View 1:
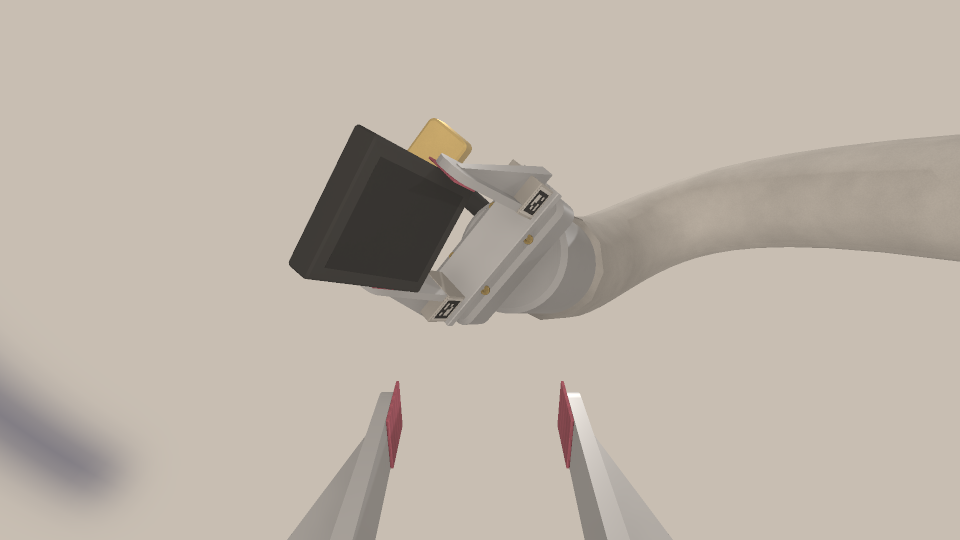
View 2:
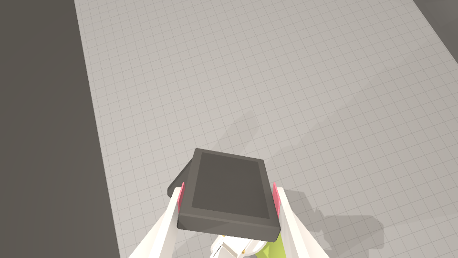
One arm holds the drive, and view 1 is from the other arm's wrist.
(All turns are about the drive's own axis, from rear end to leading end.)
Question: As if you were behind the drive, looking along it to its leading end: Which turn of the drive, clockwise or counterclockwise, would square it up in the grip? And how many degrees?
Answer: 11.7° counterclockwise
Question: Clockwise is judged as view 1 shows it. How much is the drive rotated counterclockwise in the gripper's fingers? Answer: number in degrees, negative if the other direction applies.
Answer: 11.7
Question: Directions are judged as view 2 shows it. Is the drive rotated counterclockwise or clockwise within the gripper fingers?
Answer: Clockwise
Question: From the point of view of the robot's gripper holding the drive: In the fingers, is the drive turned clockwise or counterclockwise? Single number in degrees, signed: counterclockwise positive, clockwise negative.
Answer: -11.7
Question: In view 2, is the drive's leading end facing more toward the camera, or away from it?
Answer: Away
